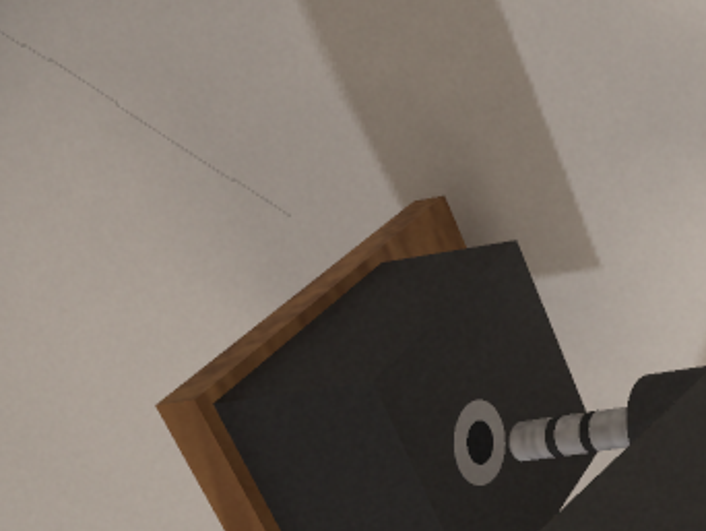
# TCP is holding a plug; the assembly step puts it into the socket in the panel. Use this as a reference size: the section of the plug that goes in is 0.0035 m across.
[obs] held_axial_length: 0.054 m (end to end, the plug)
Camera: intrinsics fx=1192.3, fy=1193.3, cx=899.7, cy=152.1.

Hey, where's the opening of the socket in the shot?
(480, 442)

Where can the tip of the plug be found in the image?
(517, 442)

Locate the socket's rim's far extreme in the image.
(493, 440)

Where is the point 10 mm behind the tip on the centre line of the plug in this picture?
(612, 429)

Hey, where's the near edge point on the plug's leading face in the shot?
(508, 443)

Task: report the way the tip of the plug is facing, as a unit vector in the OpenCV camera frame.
[-0.94, 0.19, 0.30]

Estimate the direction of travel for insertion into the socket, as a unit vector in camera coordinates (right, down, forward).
[-0.95, 0.16, 0.25]

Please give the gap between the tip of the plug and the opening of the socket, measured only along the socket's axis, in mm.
7.9 mm

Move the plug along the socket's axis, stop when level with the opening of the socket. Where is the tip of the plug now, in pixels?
(442, 450)

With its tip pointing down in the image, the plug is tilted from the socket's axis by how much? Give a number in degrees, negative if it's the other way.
1

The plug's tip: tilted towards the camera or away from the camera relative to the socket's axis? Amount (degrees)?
Away, 3°

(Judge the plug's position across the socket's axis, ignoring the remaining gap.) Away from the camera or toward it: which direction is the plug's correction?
Away from the camera.
